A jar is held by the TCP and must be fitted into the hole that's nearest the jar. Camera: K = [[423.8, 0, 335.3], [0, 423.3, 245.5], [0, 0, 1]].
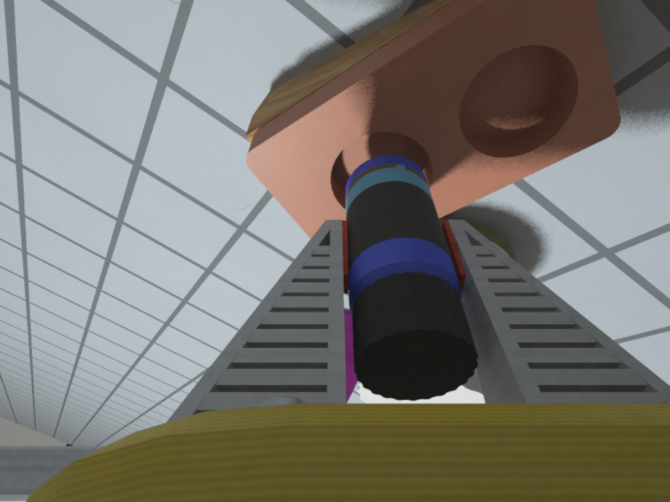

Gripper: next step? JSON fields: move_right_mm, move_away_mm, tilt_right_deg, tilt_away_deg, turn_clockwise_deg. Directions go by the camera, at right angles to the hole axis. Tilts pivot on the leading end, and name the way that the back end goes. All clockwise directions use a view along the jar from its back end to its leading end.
{"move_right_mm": -0.7, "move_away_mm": -0.1, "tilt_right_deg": 0, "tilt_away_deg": 0, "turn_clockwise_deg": 0}
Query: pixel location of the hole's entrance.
[381, 179]
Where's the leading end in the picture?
[385, 187]
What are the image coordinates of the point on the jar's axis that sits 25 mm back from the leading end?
[396, 251]
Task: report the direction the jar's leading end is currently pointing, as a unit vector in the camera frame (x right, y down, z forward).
[0.00, -0.64, 0.77]
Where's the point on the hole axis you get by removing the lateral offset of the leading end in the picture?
[382, 187]
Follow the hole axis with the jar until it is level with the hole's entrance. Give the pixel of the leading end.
[383, 179]
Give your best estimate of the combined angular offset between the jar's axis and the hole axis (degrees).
0
